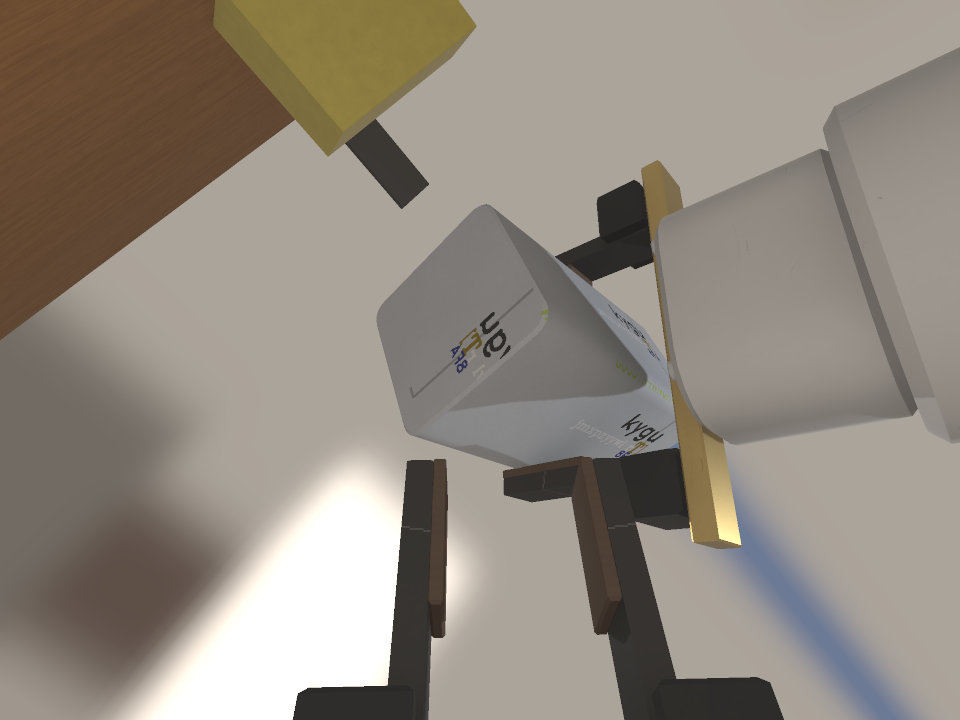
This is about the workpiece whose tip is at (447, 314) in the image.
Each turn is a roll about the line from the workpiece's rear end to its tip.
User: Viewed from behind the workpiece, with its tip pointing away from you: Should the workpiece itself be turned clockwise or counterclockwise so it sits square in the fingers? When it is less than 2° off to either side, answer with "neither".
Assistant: counterclockwise
